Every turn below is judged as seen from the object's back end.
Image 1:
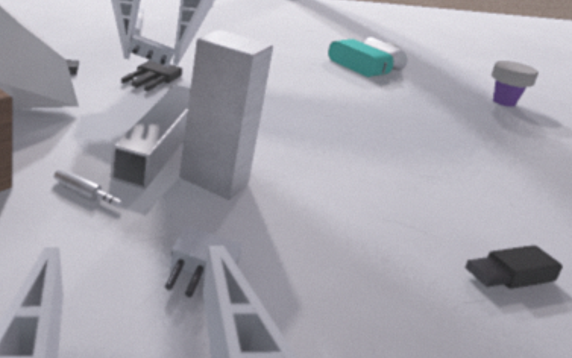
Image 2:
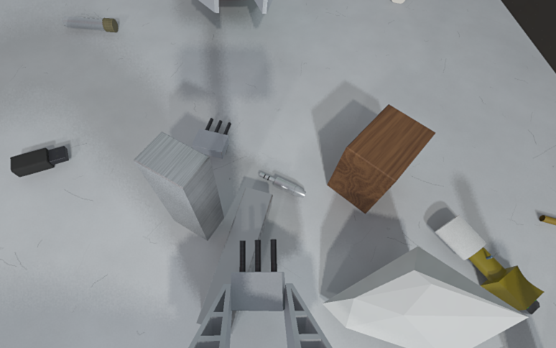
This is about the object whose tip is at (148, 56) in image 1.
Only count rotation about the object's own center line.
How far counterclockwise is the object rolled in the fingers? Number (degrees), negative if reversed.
+14
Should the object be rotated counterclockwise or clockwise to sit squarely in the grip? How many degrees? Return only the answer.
clockwise, 14°
